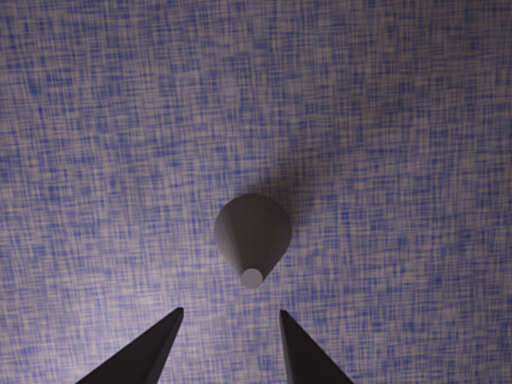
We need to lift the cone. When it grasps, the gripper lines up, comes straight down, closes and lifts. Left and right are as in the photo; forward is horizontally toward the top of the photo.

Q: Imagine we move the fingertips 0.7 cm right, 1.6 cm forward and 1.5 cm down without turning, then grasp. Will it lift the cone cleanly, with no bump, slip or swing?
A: Yes.

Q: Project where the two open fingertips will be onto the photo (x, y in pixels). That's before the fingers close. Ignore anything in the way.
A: (201, 273) and (289, 275)

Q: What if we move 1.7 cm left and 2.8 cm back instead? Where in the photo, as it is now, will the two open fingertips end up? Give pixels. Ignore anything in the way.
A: (155, 361) and (248, 363)

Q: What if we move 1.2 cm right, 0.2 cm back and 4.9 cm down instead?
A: (218, 277) and (290, 278)

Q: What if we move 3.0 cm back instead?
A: (185, 364) and (278, 366)

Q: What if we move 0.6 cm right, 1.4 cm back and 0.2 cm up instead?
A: (194, 340) and (290, 342)

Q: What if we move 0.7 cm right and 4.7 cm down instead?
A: (209, 276) and (283, 278)

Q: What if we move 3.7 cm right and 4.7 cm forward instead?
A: (253, 226) and (352, 229)

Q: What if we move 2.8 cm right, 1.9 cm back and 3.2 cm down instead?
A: (239, 313) and (318, 315)

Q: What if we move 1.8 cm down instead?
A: (191, 295) and (276, 298)
